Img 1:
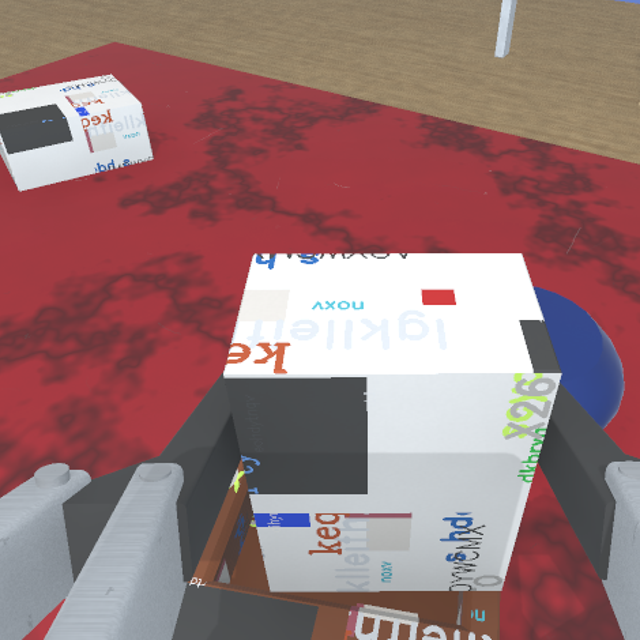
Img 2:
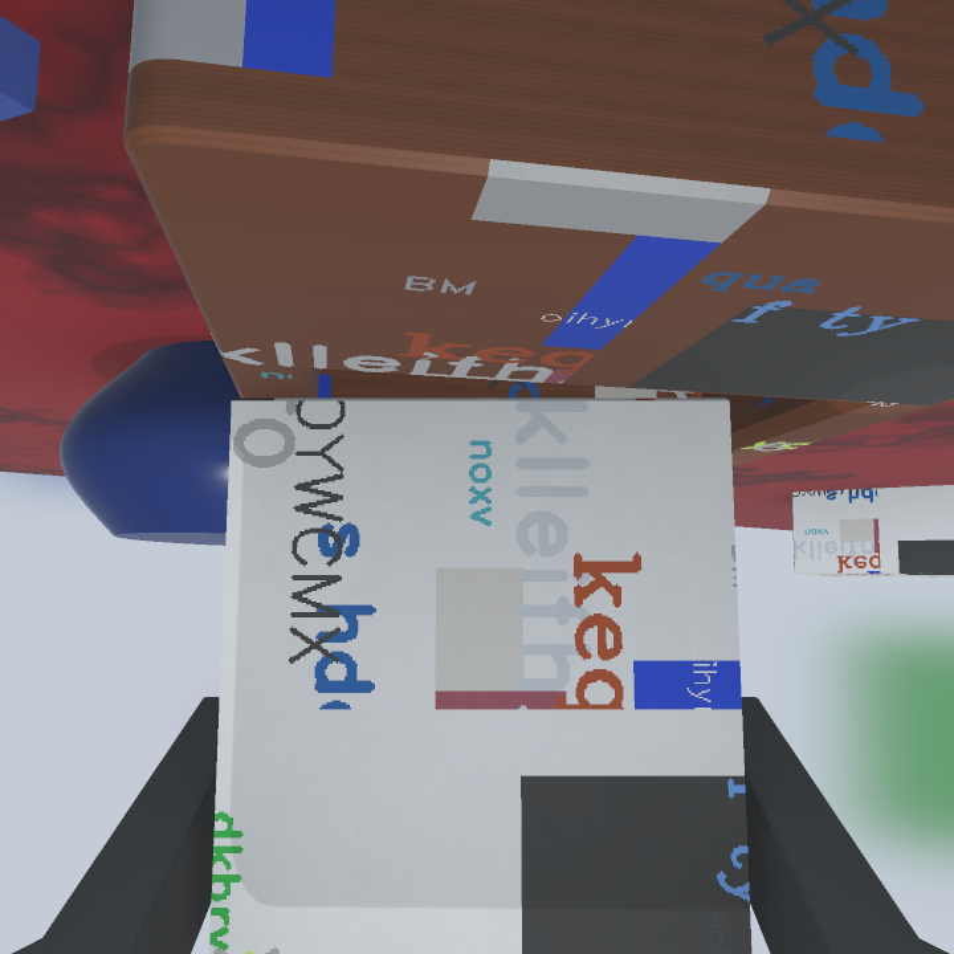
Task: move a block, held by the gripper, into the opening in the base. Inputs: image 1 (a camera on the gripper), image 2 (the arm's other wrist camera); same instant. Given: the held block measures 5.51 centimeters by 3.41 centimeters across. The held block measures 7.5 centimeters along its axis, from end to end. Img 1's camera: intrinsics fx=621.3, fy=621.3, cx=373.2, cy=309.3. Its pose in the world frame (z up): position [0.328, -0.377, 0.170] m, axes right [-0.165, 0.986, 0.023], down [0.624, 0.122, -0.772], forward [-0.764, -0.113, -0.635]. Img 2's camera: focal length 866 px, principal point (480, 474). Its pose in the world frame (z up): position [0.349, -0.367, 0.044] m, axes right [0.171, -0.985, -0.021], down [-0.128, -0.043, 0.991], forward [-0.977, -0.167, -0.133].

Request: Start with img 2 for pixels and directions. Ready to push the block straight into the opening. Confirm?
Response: Not yet. Turn the block 9.9 degrees clockwise, as seen from its back end. Shift the block 9 mm right. Then push it straight in.
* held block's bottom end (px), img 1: (384, 527)
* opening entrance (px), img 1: (350, 524)
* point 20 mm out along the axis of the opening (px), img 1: (350, 478)
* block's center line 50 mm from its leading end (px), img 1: (387, 396)
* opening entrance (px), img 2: (548, 424)
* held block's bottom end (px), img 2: (480, 426)
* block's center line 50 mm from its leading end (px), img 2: (480, 828)
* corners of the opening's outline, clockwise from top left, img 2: (310, 373), (847, 405), (702, 456), (316, 438)
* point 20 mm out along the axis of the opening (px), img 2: (546, 576)
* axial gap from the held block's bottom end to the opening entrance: 1 mm
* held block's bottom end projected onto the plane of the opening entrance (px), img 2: (480, 420)
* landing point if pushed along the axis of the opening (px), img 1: (384, 528)
